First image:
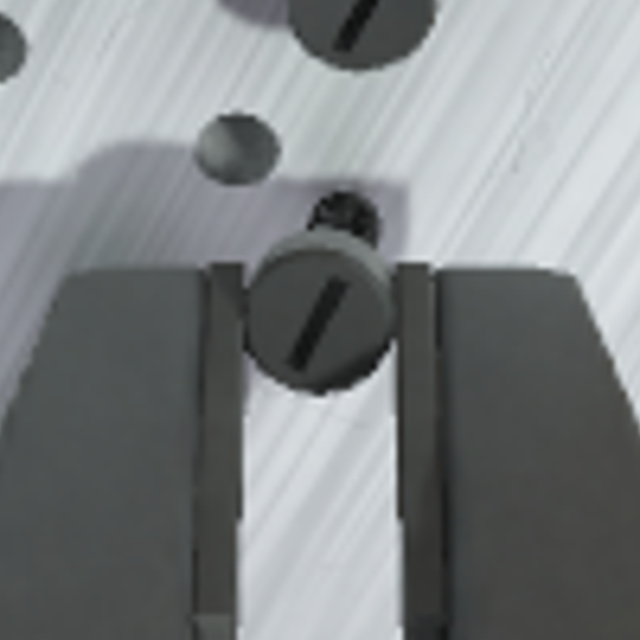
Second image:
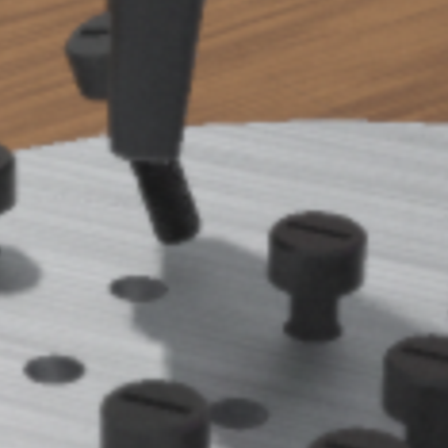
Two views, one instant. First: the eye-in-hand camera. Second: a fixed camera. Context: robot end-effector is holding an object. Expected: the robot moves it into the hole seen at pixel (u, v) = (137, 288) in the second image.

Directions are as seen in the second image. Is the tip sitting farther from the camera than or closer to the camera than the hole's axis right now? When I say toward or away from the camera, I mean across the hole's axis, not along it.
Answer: farther
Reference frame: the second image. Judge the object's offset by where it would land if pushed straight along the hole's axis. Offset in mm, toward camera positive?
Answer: -6.0 mm
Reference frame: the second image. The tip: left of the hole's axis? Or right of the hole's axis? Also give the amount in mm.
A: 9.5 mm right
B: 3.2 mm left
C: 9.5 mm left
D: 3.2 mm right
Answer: D
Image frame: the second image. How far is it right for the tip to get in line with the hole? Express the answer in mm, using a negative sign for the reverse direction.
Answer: -3.2
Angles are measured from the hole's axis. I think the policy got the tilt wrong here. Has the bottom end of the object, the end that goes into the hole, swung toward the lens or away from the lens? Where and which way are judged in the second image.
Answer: away
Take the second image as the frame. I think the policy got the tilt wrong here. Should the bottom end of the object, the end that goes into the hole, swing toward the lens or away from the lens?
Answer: toward
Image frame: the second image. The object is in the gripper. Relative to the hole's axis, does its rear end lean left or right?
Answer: left
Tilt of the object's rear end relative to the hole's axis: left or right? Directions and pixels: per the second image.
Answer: left
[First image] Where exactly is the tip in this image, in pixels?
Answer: (345, 223)
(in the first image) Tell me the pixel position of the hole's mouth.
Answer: (237, 150)
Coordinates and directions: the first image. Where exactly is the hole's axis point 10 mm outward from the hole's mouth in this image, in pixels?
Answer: (234, 252)
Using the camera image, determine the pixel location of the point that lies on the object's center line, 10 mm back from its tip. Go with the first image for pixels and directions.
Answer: (330, 274)
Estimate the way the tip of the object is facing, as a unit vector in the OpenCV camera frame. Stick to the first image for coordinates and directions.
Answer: [0.08, -0.21, 0.97]
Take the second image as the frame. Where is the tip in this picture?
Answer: (179, 232)
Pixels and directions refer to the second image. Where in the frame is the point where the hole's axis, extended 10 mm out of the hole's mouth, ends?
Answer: (140, 173)
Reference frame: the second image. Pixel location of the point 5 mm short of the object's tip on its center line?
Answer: (161, 180)
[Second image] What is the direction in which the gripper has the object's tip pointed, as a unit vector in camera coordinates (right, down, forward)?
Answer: [0.28, 0.74, 0.61]
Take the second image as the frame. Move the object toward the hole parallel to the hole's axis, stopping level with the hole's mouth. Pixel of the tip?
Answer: (178, 256)
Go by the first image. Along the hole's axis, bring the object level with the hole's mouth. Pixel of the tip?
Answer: (344, 202)
